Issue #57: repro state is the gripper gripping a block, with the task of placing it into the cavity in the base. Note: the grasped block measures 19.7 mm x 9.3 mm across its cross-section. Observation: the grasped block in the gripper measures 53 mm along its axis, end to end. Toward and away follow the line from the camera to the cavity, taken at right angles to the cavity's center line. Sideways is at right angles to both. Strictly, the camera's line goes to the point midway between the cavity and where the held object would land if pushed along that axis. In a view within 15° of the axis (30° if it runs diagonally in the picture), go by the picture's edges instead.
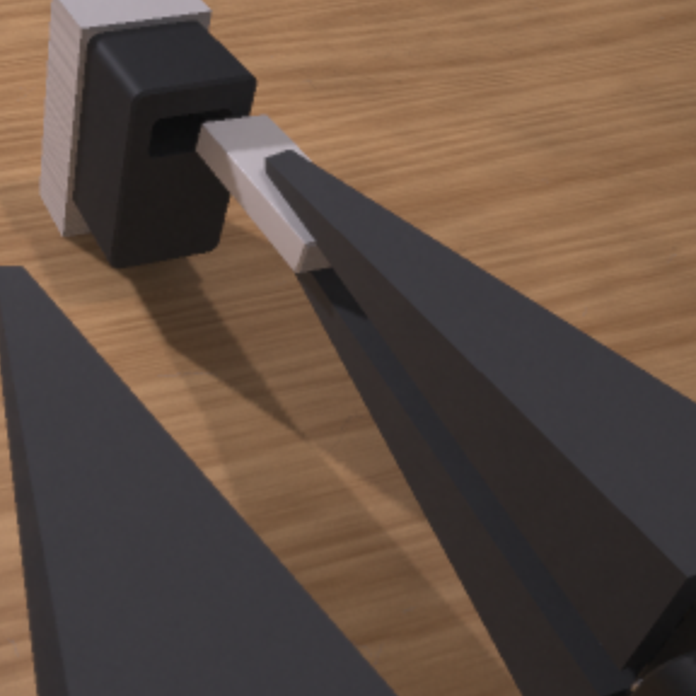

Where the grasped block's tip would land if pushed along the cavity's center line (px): (228, 129)
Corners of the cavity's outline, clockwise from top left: (153, 119), (233, 107), (224, 146), (147, 159)

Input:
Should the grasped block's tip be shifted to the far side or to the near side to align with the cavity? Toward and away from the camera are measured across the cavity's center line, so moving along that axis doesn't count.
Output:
Near side

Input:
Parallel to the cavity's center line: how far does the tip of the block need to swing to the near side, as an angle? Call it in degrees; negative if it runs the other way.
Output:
0.0
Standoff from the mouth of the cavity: 0.1 cm

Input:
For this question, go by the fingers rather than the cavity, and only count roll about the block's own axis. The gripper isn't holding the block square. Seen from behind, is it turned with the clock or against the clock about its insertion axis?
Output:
It's turned with the clock.

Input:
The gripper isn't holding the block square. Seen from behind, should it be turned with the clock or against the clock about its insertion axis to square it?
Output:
It should be turned against the clock.

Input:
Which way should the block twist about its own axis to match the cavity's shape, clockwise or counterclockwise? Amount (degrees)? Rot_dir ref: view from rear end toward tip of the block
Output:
Counterclockwise, 1.3°

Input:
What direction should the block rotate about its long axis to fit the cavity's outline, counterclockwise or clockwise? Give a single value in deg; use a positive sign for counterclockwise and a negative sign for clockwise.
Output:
1.3
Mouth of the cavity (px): (189, 133)
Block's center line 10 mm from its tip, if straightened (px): (248, 151)
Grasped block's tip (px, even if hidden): (230, 131)

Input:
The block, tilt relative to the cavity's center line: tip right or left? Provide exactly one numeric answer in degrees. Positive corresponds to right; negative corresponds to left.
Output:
0.0

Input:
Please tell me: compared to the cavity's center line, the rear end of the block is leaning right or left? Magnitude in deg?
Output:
0.0°
